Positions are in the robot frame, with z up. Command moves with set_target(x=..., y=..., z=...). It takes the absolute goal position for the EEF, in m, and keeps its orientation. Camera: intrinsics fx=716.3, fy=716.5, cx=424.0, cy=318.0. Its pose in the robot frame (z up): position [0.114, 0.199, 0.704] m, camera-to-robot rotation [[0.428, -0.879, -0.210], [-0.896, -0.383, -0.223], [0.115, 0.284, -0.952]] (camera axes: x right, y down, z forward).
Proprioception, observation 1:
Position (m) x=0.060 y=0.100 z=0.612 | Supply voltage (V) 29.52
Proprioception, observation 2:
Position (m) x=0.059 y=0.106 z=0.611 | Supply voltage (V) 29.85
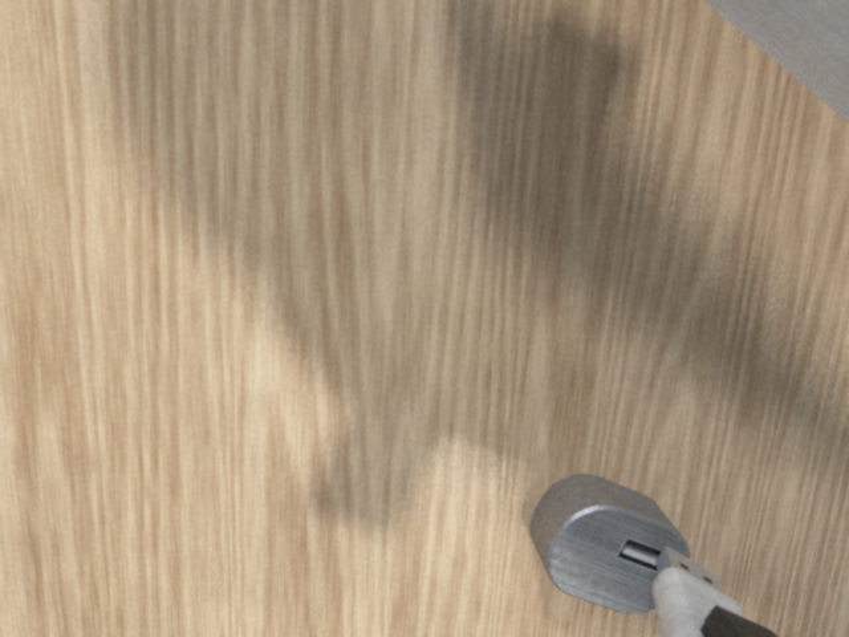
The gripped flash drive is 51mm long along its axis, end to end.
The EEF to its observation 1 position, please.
set_target(x=0.060, y=0.100, z=0.612)

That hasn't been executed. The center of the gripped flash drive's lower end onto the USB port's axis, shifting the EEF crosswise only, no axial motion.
set_target(x=0.056, y=0.112, z=0.611)

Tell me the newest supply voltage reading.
29.85 V
